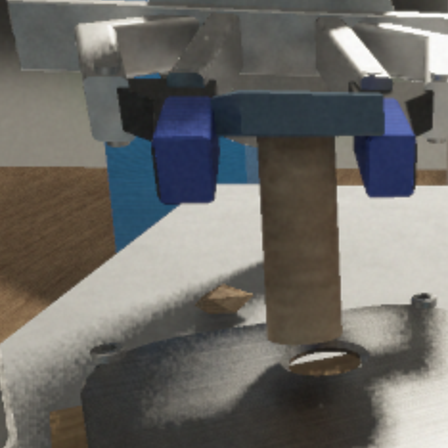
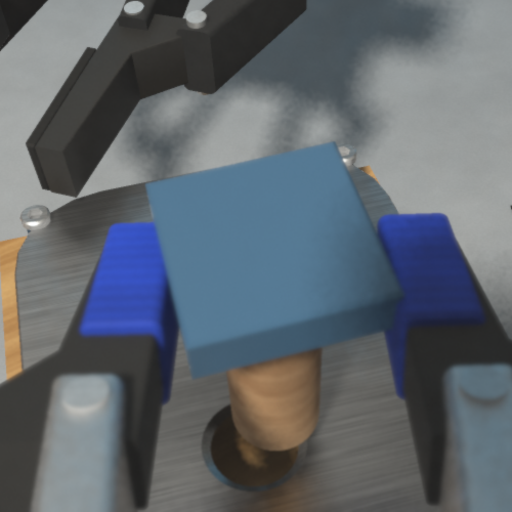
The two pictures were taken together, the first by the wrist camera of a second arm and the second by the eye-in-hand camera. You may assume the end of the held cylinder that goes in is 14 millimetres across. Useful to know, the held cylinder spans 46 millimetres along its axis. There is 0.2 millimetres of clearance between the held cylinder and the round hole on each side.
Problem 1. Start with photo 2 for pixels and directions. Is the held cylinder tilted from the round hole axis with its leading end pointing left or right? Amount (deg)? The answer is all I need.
0.3° right
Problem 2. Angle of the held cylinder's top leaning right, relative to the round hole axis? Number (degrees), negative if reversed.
-0.3
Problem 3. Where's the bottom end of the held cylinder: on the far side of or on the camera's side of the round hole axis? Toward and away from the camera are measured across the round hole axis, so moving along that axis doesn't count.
far side
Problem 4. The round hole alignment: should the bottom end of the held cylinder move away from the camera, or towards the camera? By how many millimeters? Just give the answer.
2 mm towards
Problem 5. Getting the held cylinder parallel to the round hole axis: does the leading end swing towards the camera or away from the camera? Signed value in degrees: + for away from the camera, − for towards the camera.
-7.0
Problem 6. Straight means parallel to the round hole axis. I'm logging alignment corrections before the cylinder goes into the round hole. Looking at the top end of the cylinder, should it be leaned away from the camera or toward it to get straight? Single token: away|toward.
away
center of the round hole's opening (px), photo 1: [325, 357]
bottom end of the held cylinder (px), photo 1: [305, 335]
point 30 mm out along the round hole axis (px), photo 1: [319, 210]
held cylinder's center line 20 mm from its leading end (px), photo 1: [300, 232]
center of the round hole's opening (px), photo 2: [254, 443]
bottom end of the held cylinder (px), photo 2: [275, 409]
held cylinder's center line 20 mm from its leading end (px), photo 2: [272, 345]
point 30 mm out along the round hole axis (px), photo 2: [245, 326]
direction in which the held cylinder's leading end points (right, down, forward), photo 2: [0.06, 0.62, 0.79]
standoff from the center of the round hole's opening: 6 mm
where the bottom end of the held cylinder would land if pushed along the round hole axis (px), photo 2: [276, 430]
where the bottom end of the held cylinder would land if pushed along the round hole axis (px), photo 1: [306, 363]
